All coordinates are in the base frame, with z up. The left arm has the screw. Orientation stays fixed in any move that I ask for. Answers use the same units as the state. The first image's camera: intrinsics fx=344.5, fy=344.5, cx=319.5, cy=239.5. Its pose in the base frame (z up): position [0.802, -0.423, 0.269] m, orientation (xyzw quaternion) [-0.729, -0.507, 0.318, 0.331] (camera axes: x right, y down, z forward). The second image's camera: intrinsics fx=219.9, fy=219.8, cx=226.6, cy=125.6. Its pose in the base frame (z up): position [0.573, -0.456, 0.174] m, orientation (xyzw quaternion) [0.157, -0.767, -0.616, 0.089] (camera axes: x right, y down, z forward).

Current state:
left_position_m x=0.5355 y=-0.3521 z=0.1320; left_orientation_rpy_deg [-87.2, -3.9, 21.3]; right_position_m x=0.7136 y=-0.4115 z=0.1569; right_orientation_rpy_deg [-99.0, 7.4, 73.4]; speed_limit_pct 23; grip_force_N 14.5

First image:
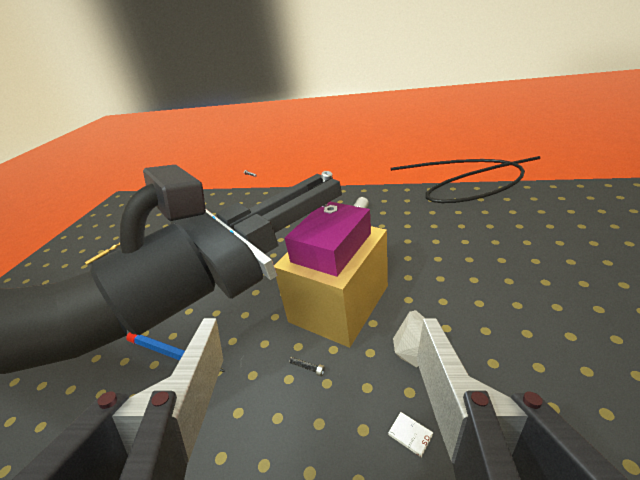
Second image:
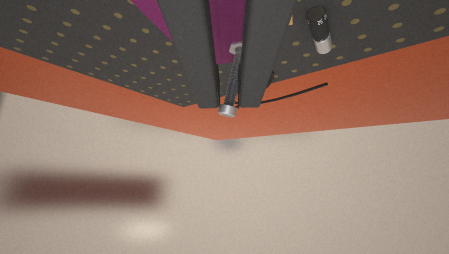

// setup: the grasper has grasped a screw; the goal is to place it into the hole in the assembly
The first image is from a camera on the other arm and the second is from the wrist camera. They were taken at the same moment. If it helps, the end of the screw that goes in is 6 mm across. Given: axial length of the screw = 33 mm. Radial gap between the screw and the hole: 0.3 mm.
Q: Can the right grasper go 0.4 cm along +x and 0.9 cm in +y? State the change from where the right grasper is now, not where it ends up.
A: x=0.0040 y=0.0090 z=0.0000
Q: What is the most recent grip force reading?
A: 14.5 N
